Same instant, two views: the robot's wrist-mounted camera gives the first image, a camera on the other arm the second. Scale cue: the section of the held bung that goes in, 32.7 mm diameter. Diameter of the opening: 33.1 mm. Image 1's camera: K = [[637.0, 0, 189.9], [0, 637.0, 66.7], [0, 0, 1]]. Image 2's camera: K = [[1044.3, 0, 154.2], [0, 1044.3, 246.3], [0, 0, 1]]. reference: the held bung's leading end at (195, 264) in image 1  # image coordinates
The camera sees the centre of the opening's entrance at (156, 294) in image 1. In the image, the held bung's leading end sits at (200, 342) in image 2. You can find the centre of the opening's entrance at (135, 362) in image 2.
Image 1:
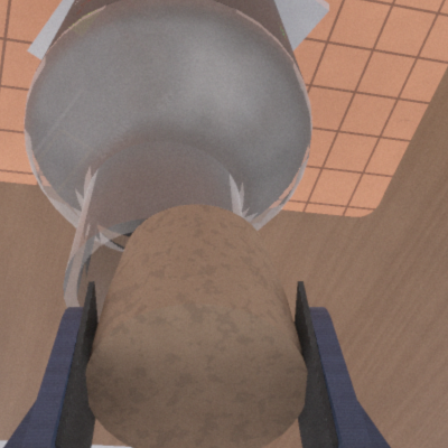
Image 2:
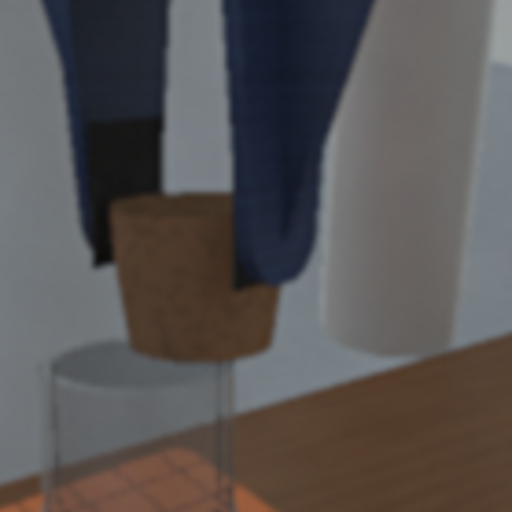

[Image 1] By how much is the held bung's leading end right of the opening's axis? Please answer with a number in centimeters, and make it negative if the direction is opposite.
0.8
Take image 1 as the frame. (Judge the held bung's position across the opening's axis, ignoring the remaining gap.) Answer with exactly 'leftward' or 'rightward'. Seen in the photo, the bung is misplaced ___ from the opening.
rightward
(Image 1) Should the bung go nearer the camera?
No
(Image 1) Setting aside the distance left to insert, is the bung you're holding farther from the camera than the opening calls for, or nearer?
Nearer
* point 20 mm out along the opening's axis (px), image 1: (150, 377)
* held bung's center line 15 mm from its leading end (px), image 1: (196, 324)
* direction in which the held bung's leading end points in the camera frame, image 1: [0.00, -0.41, 0.91]
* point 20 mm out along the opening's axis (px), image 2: (133, 262)
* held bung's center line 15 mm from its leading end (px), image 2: (199, 268)
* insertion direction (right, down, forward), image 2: [0.02, 0.98, 0.18]
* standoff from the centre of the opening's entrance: 0.3 cm
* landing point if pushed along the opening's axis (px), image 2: (201, 357)
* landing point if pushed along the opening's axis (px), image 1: (195, 253)
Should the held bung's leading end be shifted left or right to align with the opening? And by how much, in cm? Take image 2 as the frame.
1.3 cm left
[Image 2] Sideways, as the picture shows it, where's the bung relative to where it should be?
Too far right
